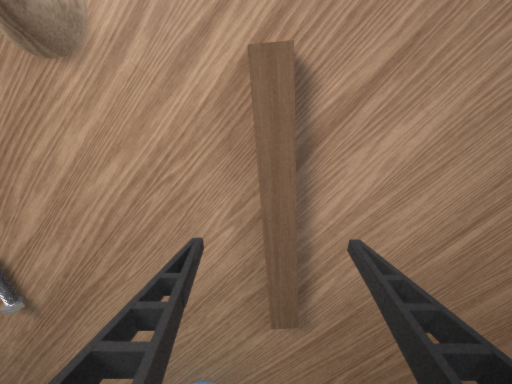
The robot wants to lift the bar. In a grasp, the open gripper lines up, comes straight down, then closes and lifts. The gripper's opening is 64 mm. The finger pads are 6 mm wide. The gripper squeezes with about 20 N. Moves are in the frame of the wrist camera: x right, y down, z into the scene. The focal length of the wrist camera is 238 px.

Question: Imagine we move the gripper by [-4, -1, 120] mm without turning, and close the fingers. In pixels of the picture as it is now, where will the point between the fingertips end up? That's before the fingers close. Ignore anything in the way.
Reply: [261, 214]

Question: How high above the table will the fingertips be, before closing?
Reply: 8 mm

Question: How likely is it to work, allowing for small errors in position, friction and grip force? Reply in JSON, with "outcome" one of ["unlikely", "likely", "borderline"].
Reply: {"outcome": "borderline"}
